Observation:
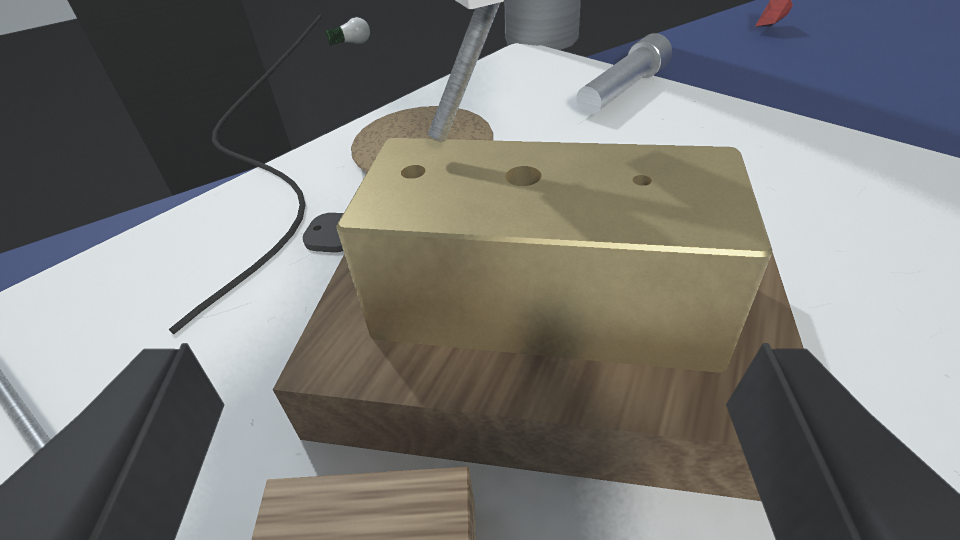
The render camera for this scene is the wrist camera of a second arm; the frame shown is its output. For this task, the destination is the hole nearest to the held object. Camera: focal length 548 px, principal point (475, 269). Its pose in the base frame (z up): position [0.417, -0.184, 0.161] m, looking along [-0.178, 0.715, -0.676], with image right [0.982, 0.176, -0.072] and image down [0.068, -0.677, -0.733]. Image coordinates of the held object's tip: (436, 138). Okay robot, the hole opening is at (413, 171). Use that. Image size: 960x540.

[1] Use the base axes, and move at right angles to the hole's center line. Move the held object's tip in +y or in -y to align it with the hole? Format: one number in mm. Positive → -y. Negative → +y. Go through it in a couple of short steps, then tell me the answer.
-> Move right ≈ -8.2 mm, along [0.95, 0.32, 0.00]
Move away from the camera ≈ -5.0 mm, along [-0.32, 0.95, 0.00]
y: -8.2 × 0.32 + -5.0 × 0.95 = -7.4 mm
Final answer: 7.4
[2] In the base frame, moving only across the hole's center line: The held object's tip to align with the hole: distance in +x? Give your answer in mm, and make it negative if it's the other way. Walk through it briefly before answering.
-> Move right ≈ -8.2 mm, along [0.95, 0.32, 0.00]
Move away from the camera ≈ -5.0 mm, along [-0.32, 0.95, 0.00]
x: -8.2 × 0.95 + -5.0 × -0.32 = -6.2 mm
Final answer: -6.2
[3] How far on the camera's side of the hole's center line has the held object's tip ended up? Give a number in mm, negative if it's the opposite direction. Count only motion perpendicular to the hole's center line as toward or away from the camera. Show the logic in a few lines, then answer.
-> Bottom at (436, 138), hole at (413, 171)
Gap along the axis ≈ 6.9 mm
Pushed straight in, it lands at (438, 159)
Its miss has a component of 8.8 px away from the camera
Scale that way ≈ 1.76 px/mm
Offset = 8.8 / 1.76 = 5.0 mm
Final answer: -5.0
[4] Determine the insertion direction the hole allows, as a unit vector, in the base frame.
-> [0.00, 0.00, -1.00]
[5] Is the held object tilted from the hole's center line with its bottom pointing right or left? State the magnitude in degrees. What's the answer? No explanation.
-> left, 28 degrees
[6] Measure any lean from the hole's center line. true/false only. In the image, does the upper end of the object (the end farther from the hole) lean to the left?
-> false
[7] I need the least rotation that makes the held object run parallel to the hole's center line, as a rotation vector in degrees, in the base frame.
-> [17, -24, 0]
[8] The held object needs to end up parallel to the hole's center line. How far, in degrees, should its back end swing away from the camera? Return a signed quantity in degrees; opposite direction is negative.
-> -9
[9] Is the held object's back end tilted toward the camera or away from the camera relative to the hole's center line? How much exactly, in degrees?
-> away, 9 degrees
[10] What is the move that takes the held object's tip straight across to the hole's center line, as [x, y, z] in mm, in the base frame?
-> [-6.2, -7.4, 0.0]
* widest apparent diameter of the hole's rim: 25 px
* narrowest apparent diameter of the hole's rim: 13 px
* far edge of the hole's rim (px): (412, 165)
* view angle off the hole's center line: 58 degrees
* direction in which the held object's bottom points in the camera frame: [-0.39, 0.80, 0.46]
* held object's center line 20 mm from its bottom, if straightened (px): (427, 72)
